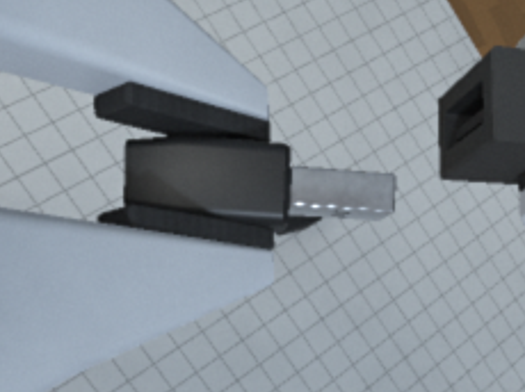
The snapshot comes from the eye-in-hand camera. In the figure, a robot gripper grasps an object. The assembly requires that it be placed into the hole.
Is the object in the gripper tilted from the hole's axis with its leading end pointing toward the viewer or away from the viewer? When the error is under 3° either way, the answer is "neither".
Toward
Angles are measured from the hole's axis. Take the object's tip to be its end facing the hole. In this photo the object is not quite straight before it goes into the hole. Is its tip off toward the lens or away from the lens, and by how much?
Toward the lens, 10°
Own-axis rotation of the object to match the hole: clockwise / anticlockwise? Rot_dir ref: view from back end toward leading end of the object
Anticlockwise
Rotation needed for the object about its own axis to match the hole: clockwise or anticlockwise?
Anticlockwise
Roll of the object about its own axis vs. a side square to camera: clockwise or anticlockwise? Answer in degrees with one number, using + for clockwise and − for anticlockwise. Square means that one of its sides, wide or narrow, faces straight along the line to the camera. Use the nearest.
-6
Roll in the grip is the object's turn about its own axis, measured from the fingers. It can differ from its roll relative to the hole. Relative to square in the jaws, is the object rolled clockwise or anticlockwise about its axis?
Clockwise
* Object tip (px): [388, 198]
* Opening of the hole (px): [463, 117]
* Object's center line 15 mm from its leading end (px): [261, 189]
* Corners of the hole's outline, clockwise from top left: [444, 112], [482, 78], [483, 122], [445, 152]
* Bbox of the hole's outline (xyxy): [444, 78, 483, 152]
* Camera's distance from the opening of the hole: 12.0 cm
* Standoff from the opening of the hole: 9.6 mm
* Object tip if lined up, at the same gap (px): [388, 110]
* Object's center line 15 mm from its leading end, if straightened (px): [263, 191]
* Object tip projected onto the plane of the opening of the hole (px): [463, 203]
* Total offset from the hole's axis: 10.5 mm
